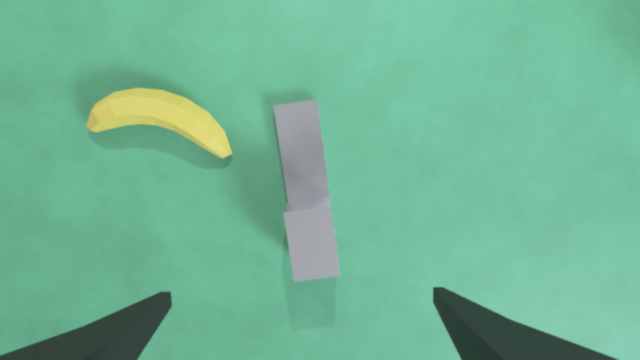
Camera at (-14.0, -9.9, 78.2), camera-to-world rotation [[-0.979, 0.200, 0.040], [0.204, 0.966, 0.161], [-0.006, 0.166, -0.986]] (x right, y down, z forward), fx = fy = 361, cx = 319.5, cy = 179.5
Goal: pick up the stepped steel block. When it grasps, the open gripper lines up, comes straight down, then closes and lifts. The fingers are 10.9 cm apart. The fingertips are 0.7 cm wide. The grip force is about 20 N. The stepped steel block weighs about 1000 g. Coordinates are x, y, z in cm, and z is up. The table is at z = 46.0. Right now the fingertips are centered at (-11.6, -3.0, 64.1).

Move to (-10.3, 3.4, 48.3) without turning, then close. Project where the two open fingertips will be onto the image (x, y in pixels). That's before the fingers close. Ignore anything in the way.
(250, 279) and (374, 277)

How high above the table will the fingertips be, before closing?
2.3 cm

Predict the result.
The fingers miss it, and close on air.

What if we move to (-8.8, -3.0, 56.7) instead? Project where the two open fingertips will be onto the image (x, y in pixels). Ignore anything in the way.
(176, 248) and (351, 245)

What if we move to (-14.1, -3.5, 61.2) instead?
(240, 250) and (462, 246)

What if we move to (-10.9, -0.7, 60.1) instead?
(200, 303) and (402, 300)
